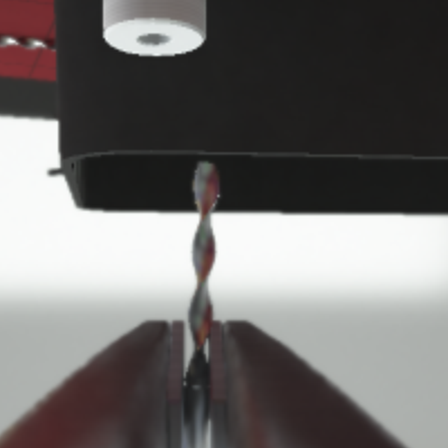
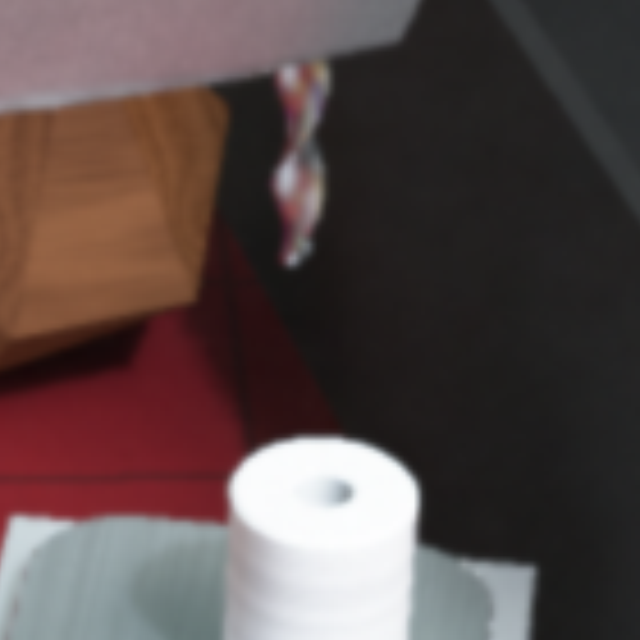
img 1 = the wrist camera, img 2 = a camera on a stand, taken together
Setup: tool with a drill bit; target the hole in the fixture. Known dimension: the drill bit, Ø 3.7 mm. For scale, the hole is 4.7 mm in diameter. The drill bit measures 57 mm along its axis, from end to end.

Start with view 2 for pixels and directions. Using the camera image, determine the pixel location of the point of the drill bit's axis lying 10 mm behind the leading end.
(299, 140)
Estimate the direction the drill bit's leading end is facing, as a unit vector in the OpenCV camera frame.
[-0.01, 0.75, 0.66]
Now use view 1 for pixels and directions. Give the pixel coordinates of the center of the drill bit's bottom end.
(207, 164)
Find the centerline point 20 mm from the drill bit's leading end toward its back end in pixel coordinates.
(201, 306)
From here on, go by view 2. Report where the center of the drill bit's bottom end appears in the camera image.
(295, 253)
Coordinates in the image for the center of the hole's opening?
(323, 489)
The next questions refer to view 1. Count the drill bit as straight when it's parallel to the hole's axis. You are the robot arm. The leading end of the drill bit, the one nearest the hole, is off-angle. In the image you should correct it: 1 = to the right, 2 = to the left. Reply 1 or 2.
2
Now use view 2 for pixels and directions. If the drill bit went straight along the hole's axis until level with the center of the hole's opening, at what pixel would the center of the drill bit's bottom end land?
(285, 437)
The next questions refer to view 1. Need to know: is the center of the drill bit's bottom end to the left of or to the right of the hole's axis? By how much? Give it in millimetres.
7.3 mm right
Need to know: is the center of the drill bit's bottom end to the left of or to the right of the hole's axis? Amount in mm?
7.3 mm right
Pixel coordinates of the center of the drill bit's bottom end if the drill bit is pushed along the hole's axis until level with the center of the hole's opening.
(207, 40)
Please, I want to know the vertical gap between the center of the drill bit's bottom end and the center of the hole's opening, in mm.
16.5
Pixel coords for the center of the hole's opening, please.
(154, 40)
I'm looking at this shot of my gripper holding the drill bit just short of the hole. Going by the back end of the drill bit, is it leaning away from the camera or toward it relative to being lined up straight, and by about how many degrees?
Toward the camera, 2°
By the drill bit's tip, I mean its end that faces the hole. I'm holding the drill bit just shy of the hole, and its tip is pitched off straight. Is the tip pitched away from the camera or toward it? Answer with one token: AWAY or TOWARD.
AWAY
